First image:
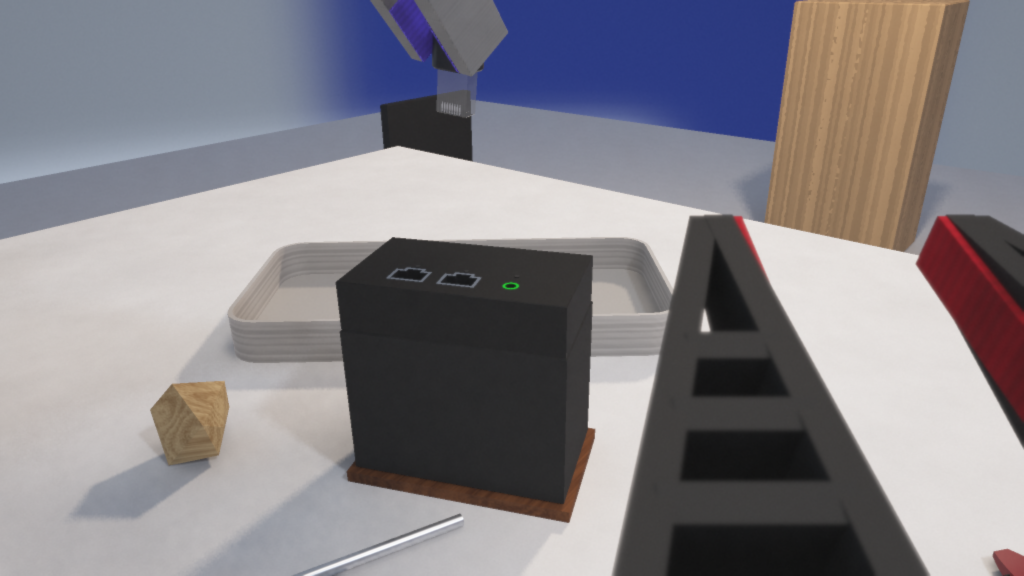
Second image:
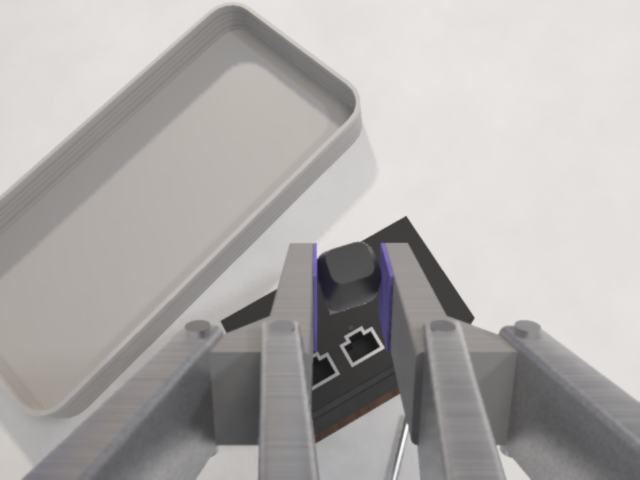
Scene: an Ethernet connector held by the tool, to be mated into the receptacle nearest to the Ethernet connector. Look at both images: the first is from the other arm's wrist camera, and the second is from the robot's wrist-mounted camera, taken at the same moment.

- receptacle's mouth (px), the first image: (458, 280)
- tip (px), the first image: (455, 113)
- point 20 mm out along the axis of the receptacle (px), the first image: (456, 229)
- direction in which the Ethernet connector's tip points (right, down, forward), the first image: [-0.08, 0.88, 0.46]
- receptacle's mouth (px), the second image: (362, 346)
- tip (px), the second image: (344, 299)
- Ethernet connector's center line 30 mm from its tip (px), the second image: (349, 267)
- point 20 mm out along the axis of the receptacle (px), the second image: (359, 337)
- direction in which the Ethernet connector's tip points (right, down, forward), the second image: [0.00, 0.36, 0.93]
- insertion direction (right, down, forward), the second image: [0.11, 0.34, 0.94]
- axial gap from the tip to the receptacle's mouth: 61.0 mm
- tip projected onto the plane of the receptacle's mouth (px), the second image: (355, 336)
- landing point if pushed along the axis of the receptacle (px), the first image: (462, 275)
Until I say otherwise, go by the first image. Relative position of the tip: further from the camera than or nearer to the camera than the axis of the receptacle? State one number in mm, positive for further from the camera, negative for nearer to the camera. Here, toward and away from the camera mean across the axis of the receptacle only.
4.4
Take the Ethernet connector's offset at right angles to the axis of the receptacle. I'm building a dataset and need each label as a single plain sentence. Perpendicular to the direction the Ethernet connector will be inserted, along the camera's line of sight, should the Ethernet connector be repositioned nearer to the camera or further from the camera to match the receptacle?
It should be repositioned nearer to the camera.
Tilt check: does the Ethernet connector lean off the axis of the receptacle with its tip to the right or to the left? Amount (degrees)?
left, 5°
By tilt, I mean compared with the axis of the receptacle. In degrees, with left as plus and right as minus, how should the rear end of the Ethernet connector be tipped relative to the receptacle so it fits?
+5°
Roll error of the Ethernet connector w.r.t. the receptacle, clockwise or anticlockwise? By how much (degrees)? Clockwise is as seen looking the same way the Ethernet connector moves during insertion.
clockwise, 11°
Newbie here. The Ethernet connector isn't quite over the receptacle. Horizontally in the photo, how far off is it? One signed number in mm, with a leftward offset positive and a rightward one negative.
-1.4 mm
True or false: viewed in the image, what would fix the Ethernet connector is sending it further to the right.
False
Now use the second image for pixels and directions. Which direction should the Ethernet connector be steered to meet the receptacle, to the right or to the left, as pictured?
It should be steered to the right.
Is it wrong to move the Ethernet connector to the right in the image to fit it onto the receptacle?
No
